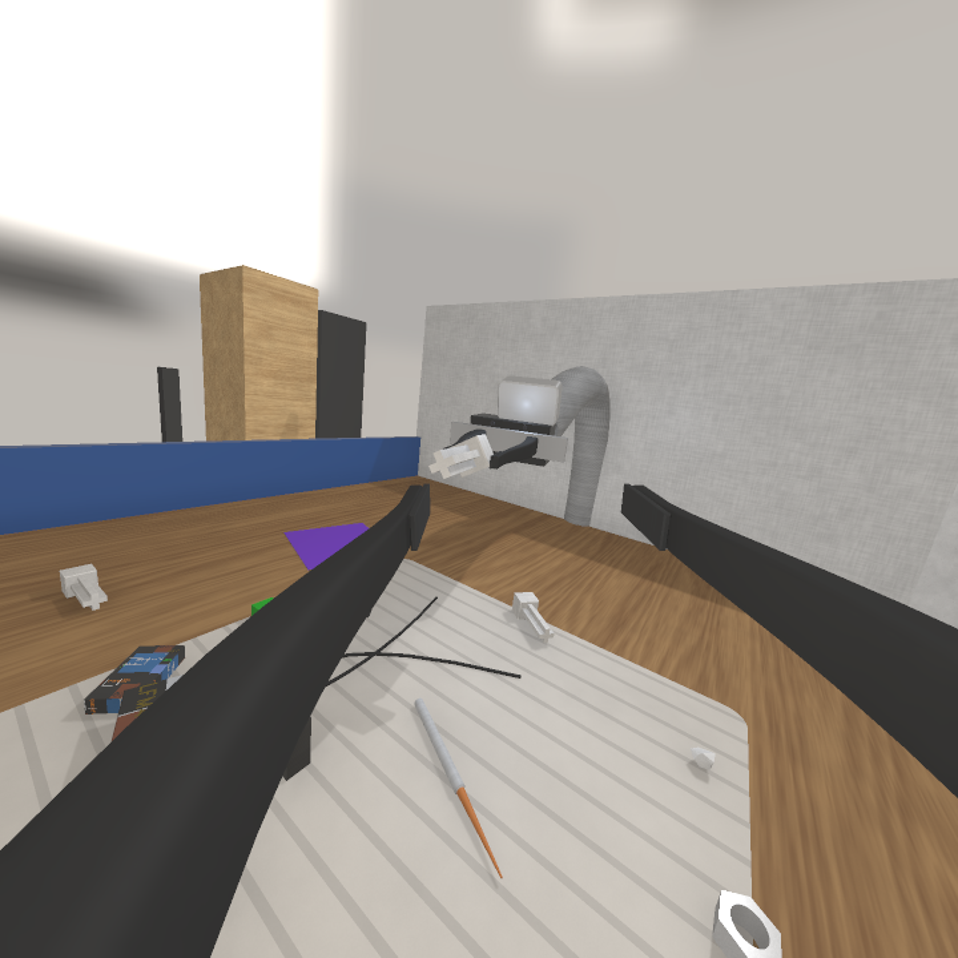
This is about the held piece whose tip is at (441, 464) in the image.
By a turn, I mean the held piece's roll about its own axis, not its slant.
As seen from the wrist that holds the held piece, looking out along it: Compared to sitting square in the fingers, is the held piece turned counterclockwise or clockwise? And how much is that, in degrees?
30.9° clockwise
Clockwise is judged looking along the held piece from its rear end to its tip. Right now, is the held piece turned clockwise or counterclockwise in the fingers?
Clockwise
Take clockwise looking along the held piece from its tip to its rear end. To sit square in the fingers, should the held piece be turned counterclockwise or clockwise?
Clockwise
